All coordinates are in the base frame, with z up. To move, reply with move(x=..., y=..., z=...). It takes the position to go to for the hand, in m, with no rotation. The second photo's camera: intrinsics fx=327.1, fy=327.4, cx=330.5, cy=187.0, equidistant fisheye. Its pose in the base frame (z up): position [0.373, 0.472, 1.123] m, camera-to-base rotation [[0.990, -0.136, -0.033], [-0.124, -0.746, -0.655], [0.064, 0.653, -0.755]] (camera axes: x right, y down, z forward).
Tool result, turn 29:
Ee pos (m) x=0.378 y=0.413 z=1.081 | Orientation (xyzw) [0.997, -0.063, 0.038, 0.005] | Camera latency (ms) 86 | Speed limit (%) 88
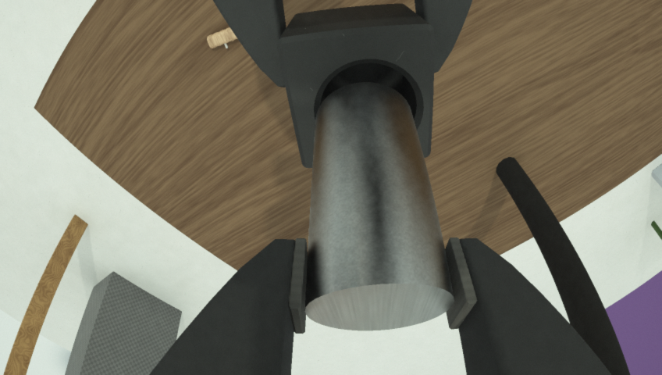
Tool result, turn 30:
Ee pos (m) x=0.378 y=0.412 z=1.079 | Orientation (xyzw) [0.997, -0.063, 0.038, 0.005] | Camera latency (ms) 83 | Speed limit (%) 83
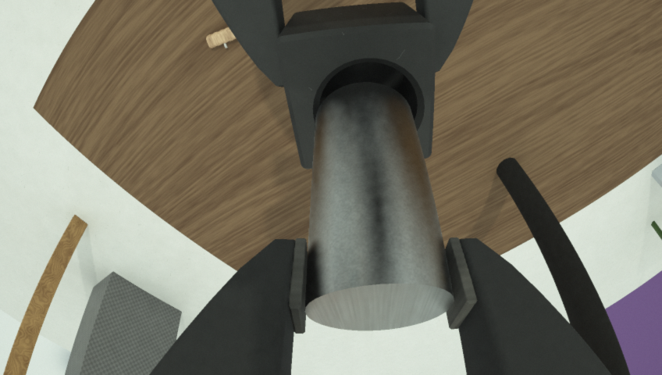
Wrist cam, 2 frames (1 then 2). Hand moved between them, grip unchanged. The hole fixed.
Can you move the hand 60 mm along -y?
move(x=0.378, y=0.352, z=1.079)

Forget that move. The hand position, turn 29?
x=0.378 y=0.413 z=1.081
